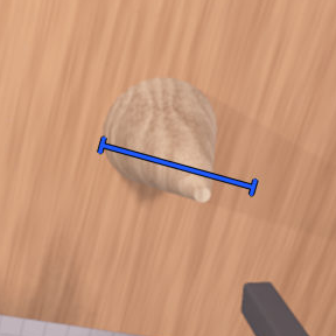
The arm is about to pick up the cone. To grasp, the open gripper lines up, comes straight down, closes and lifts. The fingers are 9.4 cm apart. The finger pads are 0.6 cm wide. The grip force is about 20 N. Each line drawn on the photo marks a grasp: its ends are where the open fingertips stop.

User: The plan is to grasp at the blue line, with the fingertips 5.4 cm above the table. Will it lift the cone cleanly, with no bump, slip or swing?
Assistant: Yes.
